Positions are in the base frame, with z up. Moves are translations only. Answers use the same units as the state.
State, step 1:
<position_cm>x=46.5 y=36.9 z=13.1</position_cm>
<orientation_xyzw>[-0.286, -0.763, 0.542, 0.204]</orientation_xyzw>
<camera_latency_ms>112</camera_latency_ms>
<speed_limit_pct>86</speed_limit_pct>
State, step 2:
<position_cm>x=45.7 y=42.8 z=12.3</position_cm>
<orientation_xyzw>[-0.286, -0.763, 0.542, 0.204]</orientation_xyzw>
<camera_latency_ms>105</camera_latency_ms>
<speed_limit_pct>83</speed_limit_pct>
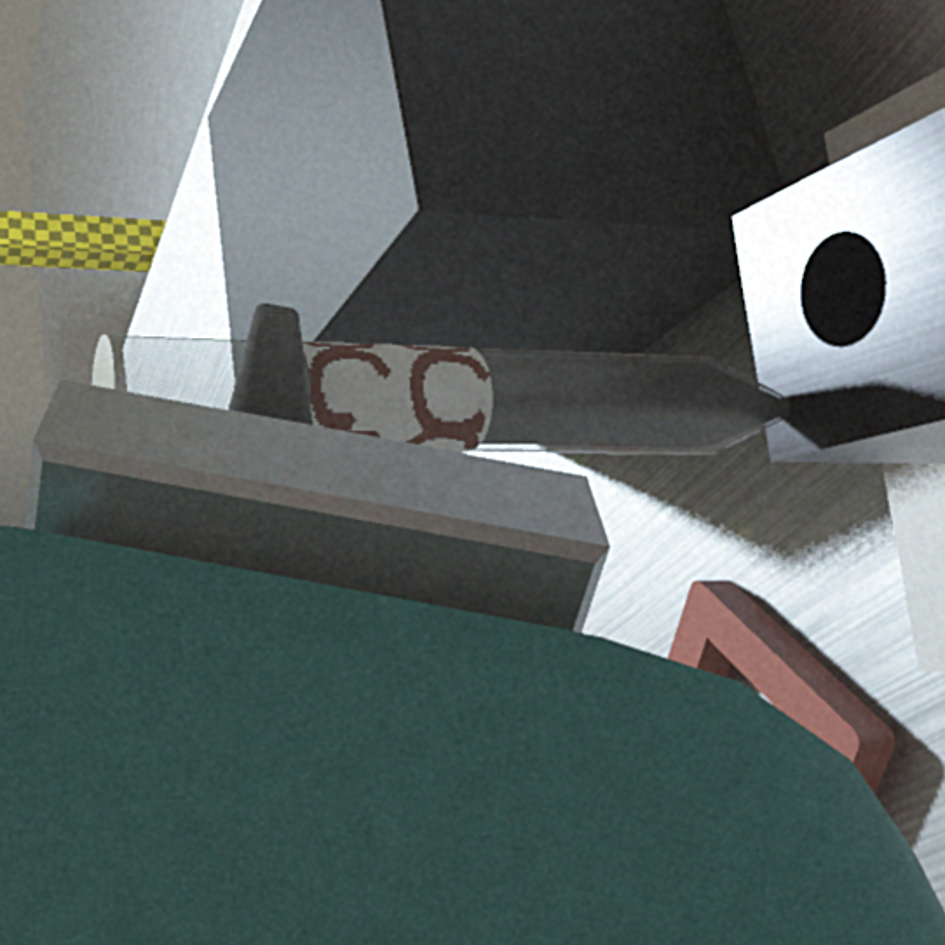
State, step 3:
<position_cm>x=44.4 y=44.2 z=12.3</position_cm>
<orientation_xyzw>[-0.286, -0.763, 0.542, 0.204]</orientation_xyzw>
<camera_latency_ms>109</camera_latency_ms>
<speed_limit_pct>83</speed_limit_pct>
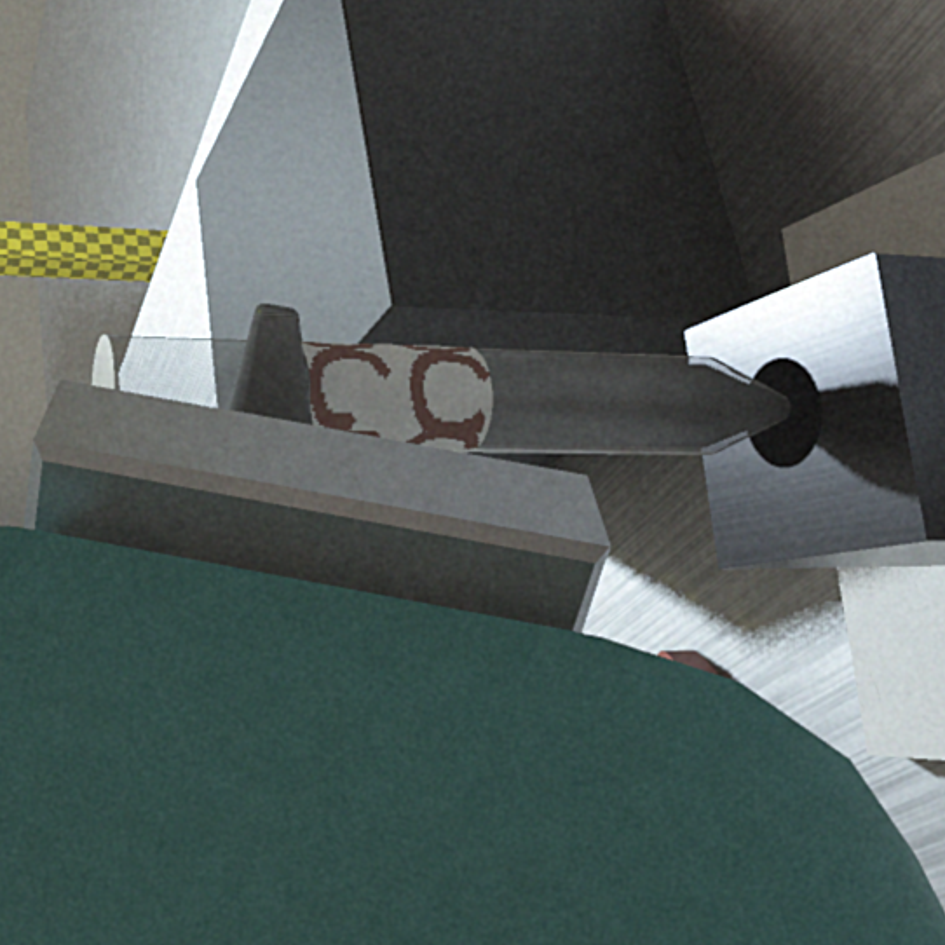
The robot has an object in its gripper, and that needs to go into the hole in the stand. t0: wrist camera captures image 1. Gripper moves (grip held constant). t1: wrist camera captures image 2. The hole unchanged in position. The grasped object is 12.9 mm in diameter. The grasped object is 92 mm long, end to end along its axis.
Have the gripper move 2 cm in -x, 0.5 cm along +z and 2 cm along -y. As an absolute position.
x=42.4 y=42.2 z=12.8
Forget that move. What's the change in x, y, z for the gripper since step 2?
x=-1.3 y=1.4 z=0.0
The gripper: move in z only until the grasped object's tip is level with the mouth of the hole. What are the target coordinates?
x=44.4 y=44.2 z=12.3
